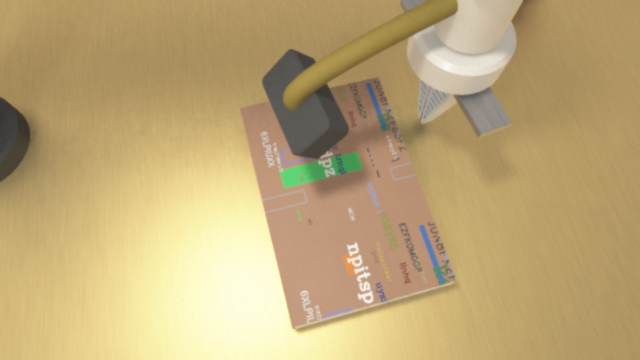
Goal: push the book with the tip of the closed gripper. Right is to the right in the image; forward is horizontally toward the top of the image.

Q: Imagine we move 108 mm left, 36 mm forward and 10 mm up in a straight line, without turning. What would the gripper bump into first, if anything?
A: The book
